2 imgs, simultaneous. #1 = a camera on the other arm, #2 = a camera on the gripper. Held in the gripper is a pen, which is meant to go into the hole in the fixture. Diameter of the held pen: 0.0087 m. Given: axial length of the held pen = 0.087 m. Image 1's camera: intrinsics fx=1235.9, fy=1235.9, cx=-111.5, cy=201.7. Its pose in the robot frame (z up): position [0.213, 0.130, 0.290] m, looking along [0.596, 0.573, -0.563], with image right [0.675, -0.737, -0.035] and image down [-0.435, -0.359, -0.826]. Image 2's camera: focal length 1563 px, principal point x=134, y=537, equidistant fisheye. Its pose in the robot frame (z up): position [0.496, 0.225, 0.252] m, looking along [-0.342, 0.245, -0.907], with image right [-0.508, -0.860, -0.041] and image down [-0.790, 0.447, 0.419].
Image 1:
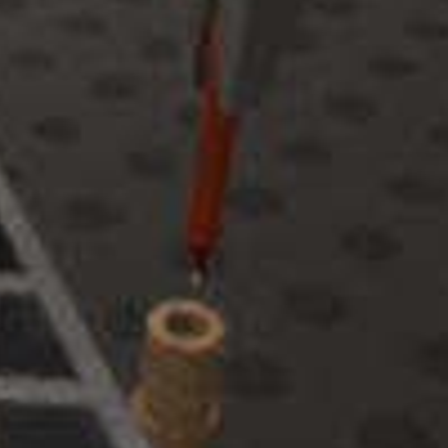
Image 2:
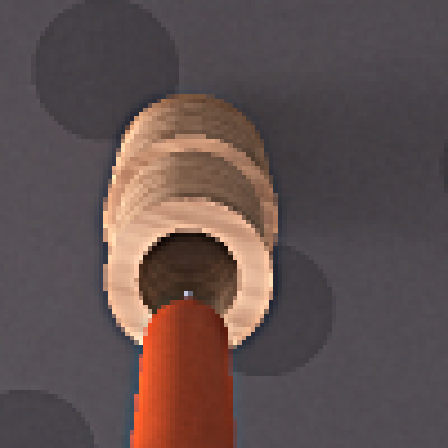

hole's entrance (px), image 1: x=186, y=324
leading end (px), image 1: x=196, y=284
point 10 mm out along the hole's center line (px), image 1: x=189, y=295
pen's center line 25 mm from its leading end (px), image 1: x=207, y=206
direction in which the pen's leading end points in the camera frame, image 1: [0.04, 0.83, 0.56]
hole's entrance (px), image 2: x=188, y=279
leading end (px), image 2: x=188, y=297
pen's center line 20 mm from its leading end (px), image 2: x=186, y=353
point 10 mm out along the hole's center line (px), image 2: x=188, y=303
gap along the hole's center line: 13 mm
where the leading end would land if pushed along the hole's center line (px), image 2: x=189, y=266
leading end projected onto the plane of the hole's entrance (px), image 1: x=191, y=323
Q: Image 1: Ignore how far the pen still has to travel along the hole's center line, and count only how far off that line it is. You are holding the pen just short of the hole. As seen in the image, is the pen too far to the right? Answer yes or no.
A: Yes
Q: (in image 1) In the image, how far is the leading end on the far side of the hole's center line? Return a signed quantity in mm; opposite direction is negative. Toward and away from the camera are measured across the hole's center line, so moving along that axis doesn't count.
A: +1
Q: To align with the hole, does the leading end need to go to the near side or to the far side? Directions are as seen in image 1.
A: near side
